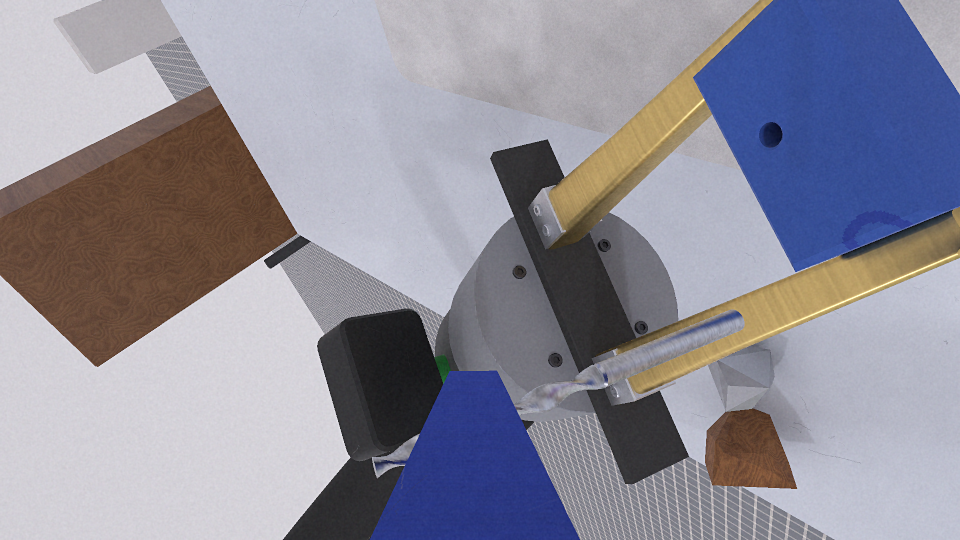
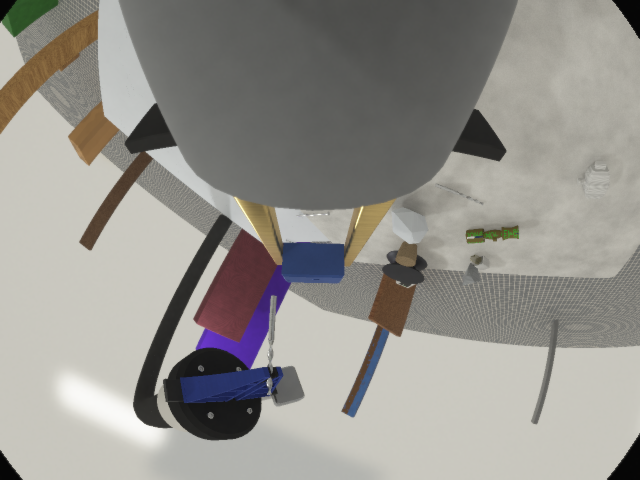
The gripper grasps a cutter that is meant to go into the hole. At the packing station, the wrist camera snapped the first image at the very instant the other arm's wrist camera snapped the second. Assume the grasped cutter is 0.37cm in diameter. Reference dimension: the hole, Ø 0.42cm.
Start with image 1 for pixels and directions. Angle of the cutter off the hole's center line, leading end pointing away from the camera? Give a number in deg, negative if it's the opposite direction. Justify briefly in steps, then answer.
If it were straight, the cutter would be seen about 43° from end-on
It's seen about 47° from end-on
Its back end leans 47 - 43 = 4° further from the camera, so its leading end points nearer to the camera
Final answer: -4

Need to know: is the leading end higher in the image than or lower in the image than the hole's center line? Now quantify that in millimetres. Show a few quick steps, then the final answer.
Leading end at (736, 319), hole at (768, 135)
Gap along the axis ≈ 13.3 mm
Pushed straight in, it lands at (788, 298)
Its miss has a component of 161.6 px toward the bottom of the picture
Scale that way ≈ 5.88 px/mm
Offset = 161.6 / 5.88 = 27.5 mm
Final answer: Lower, 27.5 mm

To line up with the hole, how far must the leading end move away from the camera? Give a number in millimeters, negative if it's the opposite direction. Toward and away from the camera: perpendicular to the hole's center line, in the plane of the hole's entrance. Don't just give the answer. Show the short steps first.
Image 1: leading end at (736, 319), hole at (768, 135)
Image 2: leading end at (273, 295), hole at (316, 279)
Let g be the gap along the axis, d the offset away from image 1's camera, and s the offset downward in image 1
s ≈ 27.5 mm
In image 1 it looks 8.1 mm out along the axis: 0.58 g + 0.79 d - 0.18 s = 8.1
In image 2 it looks 11.0 mm out along the axis: 0.98 g - 0.18 d - 0.03 s = 11.0
Solving: g = 13.3 mm, d = 6.7 mm
Final answer: -6.7
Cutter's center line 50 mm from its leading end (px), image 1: (461, 432)
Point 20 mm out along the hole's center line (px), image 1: (682, 153)
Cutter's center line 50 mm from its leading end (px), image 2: (269, 376)
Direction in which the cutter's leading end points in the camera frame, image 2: [0.02, -0.91, 0.42]
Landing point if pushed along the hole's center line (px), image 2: (275, 275)

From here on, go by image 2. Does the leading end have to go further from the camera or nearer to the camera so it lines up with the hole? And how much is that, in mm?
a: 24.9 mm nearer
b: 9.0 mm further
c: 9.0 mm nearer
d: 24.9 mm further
b
